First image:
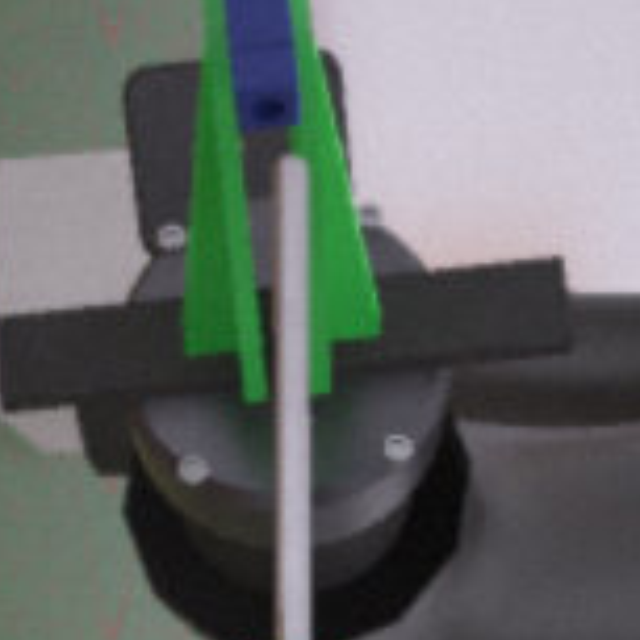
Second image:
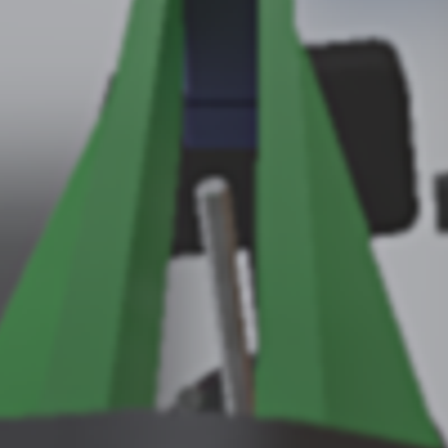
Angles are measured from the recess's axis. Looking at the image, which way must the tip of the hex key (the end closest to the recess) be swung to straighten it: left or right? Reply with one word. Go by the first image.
left

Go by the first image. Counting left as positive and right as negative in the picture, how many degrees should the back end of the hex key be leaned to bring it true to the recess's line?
-6°

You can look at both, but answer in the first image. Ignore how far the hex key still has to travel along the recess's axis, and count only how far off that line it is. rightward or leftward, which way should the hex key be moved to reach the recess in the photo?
leftward

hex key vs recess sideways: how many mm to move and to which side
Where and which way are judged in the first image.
1.8 mm, left

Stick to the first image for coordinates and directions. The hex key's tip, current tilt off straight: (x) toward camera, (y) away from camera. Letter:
x

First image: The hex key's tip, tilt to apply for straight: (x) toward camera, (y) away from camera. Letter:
y

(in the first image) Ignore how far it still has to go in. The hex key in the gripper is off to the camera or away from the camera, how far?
To the camera, 5.6 mm.

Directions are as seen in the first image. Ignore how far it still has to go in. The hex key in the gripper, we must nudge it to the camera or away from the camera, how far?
Away from the camera, 5.6 mm.

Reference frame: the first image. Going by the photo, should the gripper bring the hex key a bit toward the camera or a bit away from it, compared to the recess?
A bit away from the camera, 5.6 mm.
